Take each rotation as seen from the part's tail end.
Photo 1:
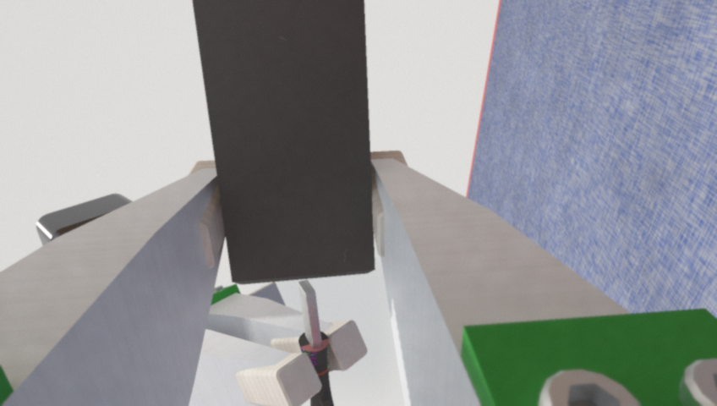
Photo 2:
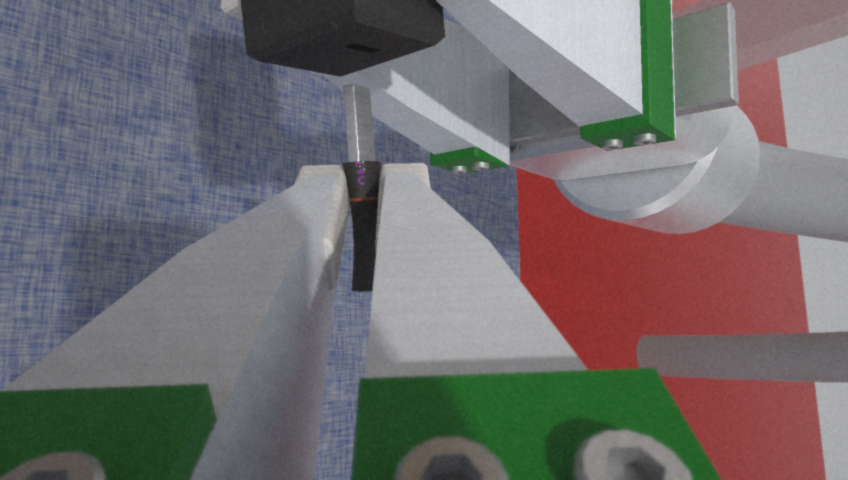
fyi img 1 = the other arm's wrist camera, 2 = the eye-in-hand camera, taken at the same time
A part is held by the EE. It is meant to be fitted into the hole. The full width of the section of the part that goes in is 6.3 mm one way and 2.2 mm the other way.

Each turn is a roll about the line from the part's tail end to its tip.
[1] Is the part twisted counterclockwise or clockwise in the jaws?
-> counterclockwise
